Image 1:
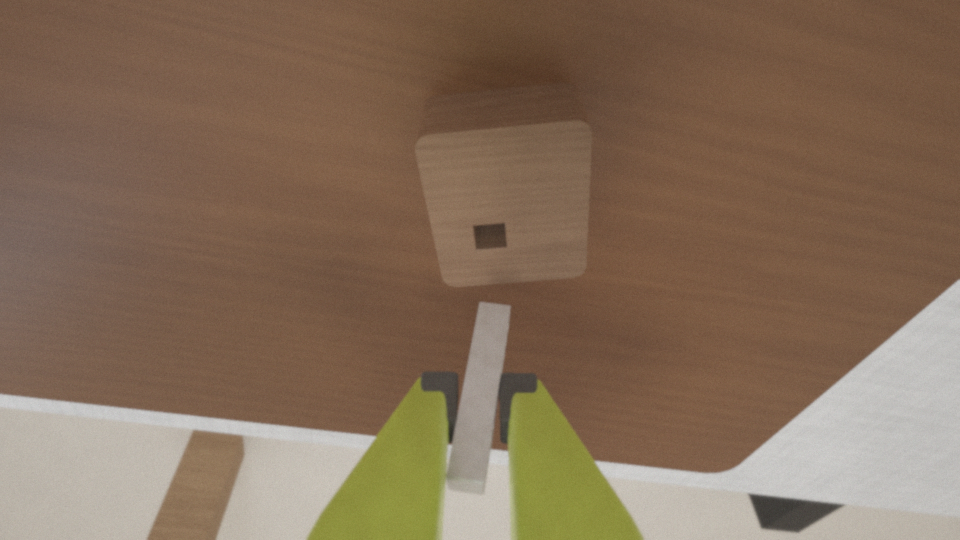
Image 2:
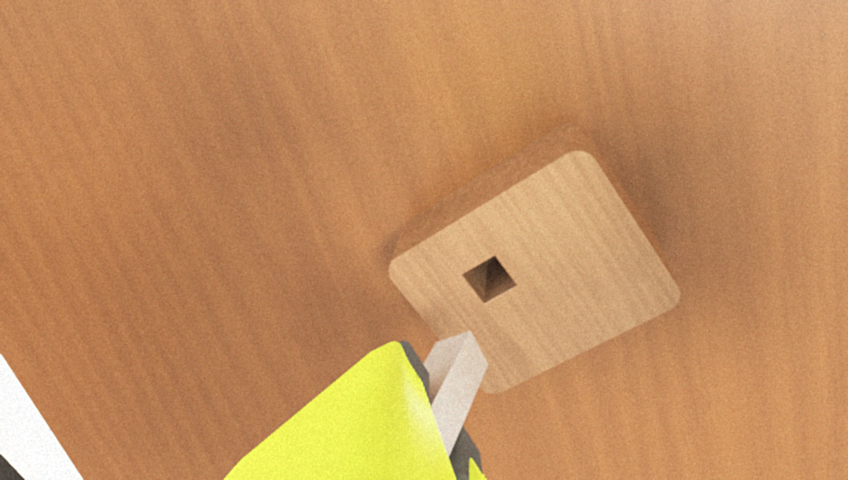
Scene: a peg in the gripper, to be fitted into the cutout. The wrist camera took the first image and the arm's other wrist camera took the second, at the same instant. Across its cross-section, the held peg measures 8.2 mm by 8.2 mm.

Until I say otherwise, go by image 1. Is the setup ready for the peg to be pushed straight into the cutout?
No. Tilt the peg's rear end 9° right and 7° toward the camera, pivoting on its tip. Twist it 7° counterclockwise, as seen from its rear end. Move the peg 0.6 mm left and 5.6 mm toward the camera. Then guide it straight in.
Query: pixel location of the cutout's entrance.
(490, 237)
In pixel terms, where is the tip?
(494, 311)
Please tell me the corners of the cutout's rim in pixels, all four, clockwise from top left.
(472, 226), (504, 223), (507, 247), (476, 250)
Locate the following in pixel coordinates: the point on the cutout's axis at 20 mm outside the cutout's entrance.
(491, 285)
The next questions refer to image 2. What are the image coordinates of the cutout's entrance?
(489, 280)
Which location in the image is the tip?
(462, 352)
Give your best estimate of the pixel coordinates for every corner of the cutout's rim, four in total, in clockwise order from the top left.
(461, 275), (494, 256), (517, 285), (483, 304)
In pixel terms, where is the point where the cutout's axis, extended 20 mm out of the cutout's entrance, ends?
(485, 327)
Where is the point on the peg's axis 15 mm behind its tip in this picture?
(442, 392)
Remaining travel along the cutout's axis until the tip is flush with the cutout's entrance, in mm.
24.5 mm
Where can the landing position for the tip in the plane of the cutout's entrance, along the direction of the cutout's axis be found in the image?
(470, 292)
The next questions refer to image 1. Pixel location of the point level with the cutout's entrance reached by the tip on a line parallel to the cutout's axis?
(492, 251)
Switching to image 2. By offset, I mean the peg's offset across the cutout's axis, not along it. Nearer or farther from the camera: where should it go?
nearer
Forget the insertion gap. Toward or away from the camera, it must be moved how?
Toward the camera
